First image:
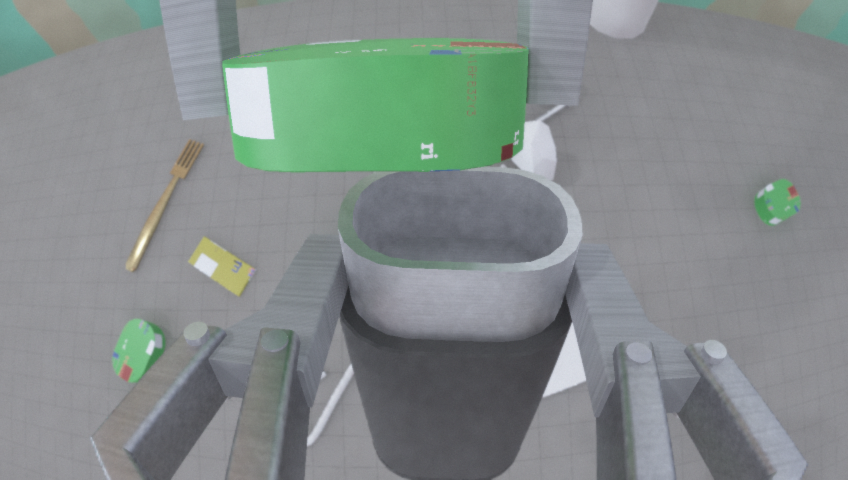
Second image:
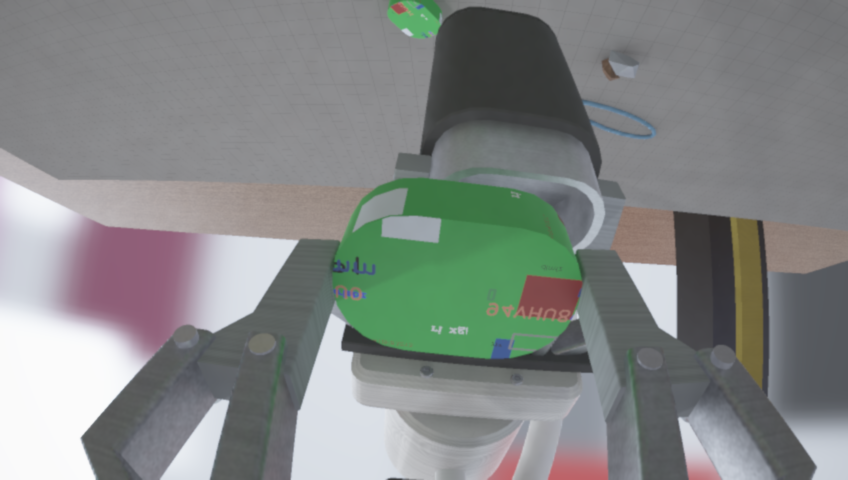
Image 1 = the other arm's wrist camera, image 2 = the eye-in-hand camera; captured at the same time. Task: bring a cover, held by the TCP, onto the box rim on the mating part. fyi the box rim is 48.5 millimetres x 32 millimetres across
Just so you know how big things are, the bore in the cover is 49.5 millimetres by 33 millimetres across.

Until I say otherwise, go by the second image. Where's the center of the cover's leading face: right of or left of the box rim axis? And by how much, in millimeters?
left, 15.0 mm

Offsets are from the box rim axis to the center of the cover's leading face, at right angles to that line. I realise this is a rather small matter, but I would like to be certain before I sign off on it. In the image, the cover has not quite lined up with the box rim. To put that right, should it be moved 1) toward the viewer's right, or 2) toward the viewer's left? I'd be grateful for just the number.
1

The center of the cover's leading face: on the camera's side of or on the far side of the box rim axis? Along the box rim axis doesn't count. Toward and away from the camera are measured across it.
camera's side

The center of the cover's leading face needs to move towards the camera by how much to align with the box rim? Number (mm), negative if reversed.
-5.0

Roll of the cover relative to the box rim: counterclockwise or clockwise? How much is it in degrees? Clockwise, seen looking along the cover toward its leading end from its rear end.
counterclockwise, 1 degree

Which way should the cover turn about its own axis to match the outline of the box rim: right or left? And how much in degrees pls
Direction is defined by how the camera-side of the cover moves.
right, 1 degree

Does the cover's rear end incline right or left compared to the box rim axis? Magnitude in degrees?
right, 2 degrees

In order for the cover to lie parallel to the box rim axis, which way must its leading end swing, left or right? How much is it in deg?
right, 2 degrees

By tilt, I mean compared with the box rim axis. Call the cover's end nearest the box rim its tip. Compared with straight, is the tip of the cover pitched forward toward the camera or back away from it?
The tip is pitched back away from the camera.

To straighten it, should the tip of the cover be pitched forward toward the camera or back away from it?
The tip should be pitched forward toward the camera.

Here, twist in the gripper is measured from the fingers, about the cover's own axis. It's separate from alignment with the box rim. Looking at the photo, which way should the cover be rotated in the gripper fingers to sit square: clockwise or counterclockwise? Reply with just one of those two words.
counterclockwise

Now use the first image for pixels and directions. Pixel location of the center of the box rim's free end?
[460, 210]

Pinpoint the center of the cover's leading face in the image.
[377, 138]

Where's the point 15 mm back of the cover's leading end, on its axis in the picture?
[373, 56]

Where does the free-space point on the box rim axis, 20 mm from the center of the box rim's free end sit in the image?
[464, 121]

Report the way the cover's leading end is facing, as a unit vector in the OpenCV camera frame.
[0.01, 0.88, 0.48]

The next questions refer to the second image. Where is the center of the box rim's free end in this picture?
[516, 218]

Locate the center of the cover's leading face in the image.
[457, 250]

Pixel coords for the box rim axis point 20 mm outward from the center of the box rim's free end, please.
[521, 278]

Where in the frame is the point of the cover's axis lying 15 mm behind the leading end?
[457, 290]

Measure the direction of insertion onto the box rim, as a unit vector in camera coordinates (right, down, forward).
[0.08, -0.74, 0.67]

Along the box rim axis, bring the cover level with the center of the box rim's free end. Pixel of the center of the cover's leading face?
[459, 206]

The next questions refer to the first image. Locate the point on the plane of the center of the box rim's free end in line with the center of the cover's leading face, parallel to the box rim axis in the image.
[382, 202]

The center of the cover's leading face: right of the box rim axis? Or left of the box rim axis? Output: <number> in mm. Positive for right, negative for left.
-15.5
